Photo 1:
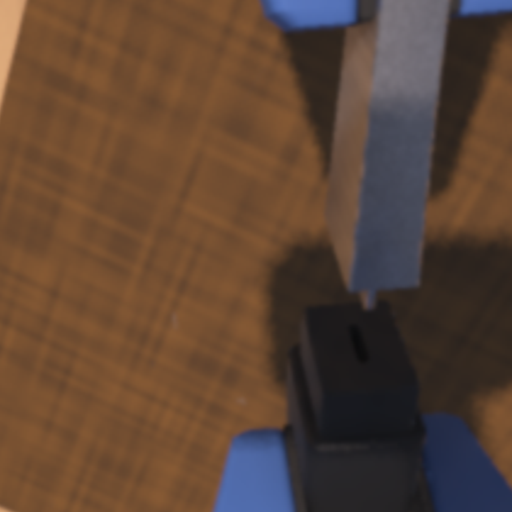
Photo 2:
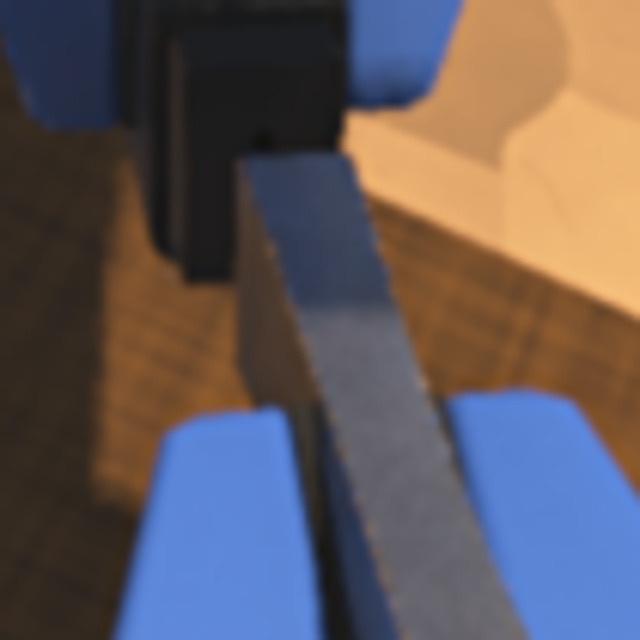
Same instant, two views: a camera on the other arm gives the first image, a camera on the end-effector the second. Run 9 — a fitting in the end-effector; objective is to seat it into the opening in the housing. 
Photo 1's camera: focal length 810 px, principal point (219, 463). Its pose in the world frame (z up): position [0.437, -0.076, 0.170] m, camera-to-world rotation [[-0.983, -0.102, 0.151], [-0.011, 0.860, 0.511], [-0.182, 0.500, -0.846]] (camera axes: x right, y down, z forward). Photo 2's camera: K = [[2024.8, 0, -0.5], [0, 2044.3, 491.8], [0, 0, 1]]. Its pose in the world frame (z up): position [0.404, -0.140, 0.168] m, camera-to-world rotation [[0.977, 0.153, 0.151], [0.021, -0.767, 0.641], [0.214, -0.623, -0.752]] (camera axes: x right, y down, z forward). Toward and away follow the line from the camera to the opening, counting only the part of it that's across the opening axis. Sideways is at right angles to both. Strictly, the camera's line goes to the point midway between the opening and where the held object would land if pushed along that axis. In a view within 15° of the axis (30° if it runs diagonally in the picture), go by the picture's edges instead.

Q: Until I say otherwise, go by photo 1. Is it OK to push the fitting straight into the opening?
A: Yes. It's lined up and straight, so slide it straight in.
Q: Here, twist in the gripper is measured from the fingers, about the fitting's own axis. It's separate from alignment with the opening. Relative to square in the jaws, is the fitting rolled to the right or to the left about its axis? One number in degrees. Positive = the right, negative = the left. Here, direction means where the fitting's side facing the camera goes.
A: -1
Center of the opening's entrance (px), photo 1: (358, 343)
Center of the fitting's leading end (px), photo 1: (364, 292)
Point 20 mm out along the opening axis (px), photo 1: (377, 165)
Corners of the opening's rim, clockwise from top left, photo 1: (346, 325), (358, 324), (370, 362), (358, 363)
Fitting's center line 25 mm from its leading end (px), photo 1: (393, 26)
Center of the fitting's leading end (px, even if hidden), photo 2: (279, 224)
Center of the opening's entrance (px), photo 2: (262, 178)
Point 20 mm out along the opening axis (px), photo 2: (316, 336)
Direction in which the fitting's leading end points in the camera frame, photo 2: [-0.04, -0.55, 0.83]
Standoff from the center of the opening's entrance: 7 mm
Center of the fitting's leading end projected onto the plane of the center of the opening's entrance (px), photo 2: (262, 177)
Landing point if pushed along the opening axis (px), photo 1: (358, 343)
